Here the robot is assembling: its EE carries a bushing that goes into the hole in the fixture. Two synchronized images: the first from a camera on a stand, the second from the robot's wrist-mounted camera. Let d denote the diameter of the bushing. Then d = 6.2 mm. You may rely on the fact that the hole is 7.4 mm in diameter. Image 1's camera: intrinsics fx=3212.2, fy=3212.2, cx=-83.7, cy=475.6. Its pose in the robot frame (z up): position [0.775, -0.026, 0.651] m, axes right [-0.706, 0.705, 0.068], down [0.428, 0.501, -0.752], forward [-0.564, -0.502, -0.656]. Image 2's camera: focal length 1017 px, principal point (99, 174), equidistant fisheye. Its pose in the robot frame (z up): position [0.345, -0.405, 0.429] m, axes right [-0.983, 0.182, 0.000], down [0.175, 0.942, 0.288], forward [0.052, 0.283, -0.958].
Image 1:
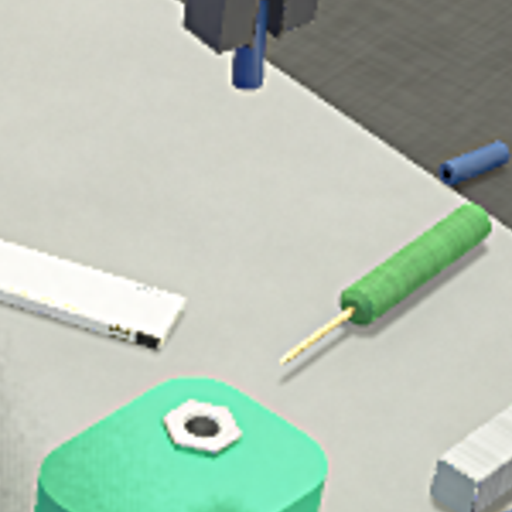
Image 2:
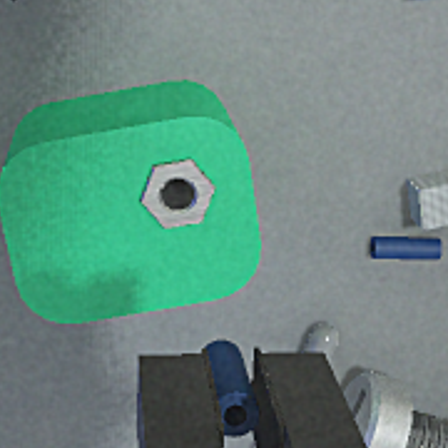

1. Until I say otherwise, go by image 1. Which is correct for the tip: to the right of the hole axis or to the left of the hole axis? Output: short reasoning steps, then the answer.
Tip at (247, 82), hole at (202, 424)
Gap along the axis ≈ 85.9 mm
Pushed straight in, it lands at (193, 416)
Its miss has a component of 10.7 px to the left
Scale that way ≈ 4.7 px/mm
Offset = 10.7 / 4.7 = 2.3 mm
Answer: Left

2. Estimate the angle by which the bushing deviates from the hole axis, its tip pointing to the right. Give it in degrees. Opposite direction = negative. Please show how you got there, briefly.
Tip at (247, 82)
10 mm back along its center line: (250, 37)
If it were straight, that would be at (254, 39)
The difference has a component of 4.5 px to the left
At about 5.16 px/mm, that's 4.5 / 5.16 = 0.9 mm
Its back end leans asin(0.9 / 10) = 5° that way, so its tip points to the right
Answer: 5

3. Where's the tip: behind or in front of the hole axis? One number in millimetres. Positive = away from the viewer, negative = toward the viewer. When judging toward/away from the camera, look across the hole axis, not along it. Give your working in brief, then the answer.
Image 1: tip at (247, 82), hole at (202, 424)
Image 2: tip at (220, 360), hole at (178, 195)
Let g be the gap along the axis, d the offset away from image 1's camera, and s the offset to the right in image 1
s ≈ -2.3 mm
In image 1 it looks 67.7 mm out along the axis: 0.77 g + 0.64 d = 67.7
In image 2 it looks 0.6 mm across the axis (right is positive): 0.85 d + 0.53 s = 0.6
Solving: g = 86.1 mm, d = 2.1 mm
Answer: 2.1
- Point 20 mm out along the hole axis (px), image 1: (214, 351)
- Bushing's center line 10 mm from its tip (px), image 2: (227, 387)
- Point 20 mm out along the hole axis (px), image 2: (185, 225)
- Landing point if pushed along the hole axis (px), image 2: (177, 182)

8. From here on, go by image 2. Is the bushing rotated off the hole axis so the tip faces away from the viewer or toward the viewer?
Away

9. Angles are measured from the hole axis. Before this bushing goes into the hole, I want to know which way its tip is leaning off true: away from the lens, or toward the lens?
Away from the lens
